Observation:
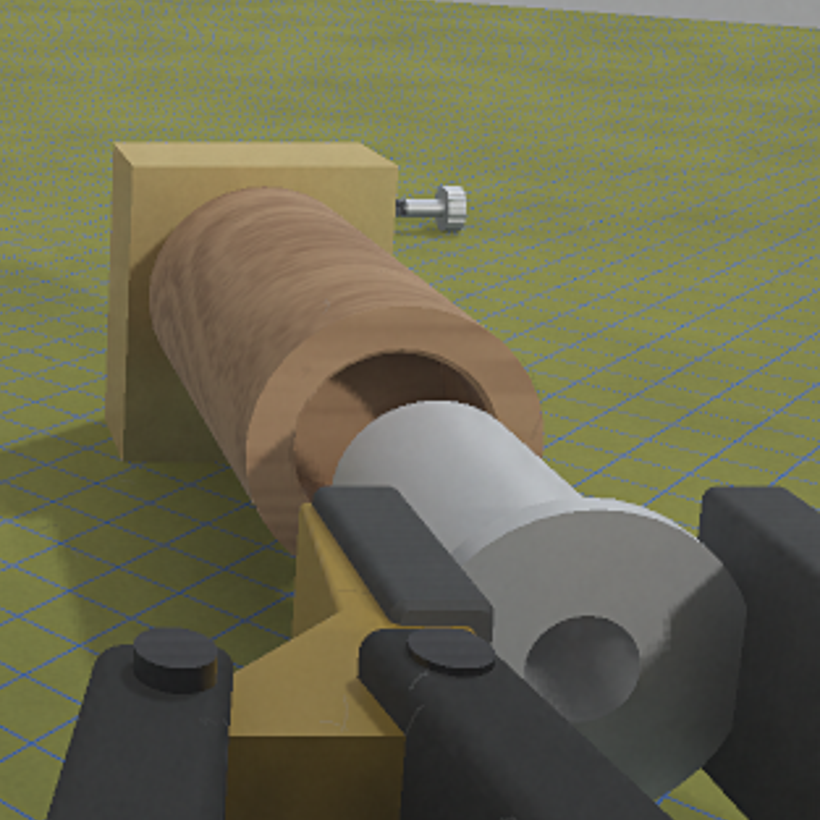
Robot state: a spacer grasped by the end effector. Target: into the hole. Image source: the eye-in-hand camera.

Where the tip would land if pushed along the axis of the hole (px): (394, 454)
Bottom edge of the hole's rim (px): (387, 541)
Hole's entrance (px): (394, 449)
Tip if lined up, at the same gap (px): (430, 489)

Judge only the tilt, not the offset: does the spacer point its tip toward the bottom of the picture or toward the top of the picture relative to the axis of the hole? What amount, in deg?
0°
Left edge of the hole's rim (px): (295, 449)

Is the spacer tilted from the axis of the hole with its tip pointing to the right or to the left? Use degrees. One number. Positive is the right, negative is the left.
0
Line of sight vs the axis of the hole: 28°
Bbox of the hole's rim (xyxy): [295, 355, 494, 540]
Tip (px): (429, 494)
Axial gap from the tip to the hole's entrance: 9.4 mm
